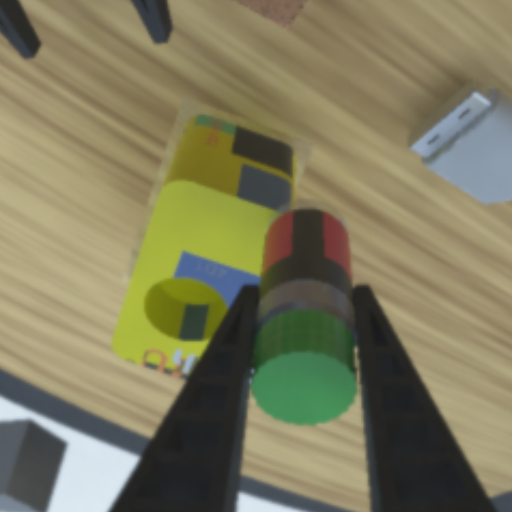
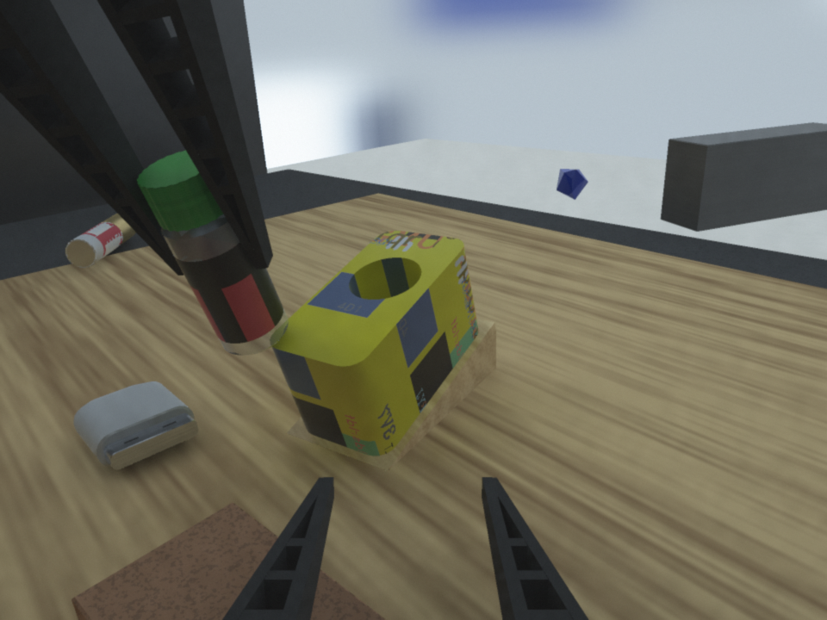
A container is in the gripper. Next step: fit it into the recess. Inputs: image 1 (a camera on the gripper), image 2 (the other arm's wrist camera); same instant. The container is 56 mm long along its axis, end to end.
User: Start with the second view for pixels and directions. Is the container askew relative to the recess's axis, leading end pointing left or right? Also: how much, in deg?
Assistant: right, 1 degree
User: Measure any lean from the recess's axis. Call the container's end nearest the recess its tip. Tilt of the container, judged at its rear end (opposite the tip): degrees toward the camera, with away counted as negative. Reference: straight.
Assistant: 3°
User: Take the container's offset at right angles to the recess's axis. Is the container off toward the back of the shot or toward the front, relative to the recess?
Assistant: Toward the front
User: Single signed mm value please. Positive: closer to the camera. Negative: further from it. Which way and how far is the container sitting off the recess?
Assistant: 10.6
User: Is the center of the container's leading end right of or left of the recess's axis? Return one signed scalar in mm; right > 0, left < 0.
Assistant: -42.5
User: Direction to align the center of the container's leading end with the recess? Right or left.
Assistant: right
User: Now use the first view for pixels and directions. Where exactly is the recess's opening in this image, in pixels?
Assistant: (185, 310)
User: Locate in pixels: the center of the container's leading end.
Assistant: (307, 230)
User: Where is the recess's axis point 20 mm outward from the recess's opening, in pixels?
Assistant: (174, 362)
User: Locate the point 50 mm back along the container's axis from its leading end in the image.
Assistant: (304, 369)
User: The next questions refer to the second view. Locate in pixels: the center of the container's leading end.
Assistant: (257, 335)
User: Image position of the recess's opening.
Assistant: (385, 277)
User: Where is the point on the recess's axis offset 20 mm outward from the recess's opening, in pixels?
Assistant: (370, 223)
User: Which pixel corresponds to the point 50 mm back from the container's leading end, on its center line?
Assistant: (186, 187)
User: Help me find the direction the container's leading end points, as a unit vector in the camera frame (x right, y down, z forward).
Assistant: [0.20, 0.76, 0.62]
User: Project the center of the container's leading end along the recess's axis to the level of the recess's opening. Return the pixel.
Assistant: (259, 339)
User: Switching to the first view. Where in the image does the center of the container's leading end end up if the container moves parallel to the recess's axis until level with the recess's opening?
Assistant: (307, 227)
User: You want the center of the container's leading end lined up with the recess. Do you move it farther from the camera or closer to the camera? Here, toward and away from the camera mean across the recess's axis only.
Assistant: farther
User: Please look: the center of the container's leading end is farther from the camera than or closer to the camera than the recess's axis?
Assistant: closer
